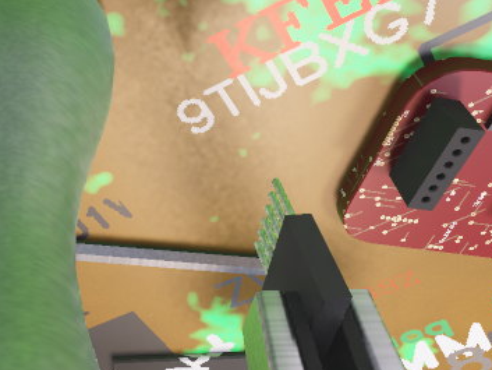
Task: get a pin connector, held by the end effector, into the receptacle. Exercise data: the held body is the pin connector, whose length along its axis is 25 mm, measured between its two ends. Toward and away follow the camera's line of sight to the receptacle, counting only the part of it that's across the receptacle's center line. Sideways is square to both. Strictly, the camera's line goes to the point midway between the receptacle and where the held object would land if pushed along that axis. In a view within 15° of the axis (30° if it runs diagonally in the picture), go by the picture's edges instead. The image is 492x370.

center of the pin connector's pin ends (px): [266, 213]
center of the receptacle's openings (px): [445, 171]
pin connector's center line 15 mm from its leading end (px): [296, 283]
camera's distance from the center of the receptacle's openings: 16.7 cm
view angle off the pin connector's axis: 54°
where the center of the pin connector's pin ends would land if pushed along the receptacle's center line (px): [243, 146]

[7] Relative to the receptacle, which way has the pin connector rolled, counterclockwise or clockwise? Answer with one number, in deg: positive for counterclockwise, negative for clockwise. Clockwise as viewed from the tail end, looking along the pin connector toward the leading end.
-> 10

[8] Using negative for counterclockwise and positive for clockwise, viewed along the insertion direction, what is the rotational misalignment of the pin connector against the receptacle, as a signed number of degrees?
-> -10°

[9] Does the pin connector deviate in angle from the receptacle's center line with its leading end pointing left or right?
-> left

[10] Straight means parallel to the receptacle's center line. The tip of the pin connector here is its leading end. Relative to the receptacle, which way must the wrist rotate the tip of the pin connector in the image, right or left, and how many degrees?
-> Right, 3 degrees

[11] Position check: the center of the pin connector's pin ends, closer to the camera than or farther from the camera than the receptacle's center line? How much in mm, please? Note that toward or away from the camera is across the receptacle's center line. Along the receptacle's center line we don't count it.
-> 29.5 mm closer

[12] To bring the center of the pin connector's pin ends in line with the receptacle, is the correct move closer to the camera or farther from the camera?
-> farther

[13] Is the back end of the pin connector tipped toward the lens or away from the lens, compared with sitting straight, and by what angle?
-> Away from the lens, 5°

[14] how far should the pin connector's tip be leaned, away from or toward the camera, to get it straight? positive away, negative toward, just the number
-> +5°
